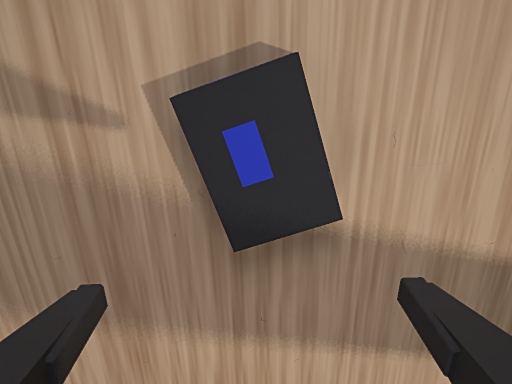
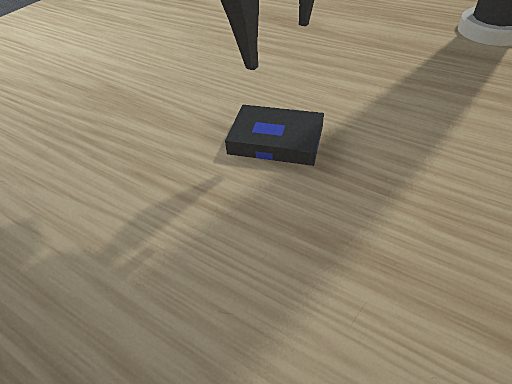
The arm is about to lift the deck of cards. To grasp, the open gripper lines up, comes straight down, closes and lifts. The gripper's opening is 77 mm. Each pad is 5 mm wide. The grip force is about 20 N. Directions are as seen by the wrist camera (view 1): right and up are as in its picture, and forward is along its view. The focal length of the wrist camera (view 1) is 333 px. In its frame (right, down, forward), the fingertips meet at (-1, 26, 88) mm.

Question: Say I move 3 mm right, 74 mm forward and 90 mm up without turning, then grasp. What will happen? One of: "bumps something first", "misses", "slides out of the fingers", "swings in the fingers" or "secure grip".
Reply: slides out of the fingers

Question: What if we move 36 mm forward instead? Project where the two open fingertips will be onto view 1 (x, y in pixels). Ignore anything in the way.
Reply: (150, 264) and (356, 260)

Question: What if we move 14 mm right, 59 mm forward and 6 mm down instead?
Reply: (199, 267) and (373, 263)

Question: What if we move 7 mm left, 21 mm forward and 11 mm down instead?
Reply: (115, 308) and (350, 302)

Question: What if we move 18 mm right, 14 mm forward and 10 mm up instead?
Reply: (186, 249) and (437, 244)

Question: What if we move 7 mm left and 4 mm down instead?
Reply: (79, 309) and (370, 303)
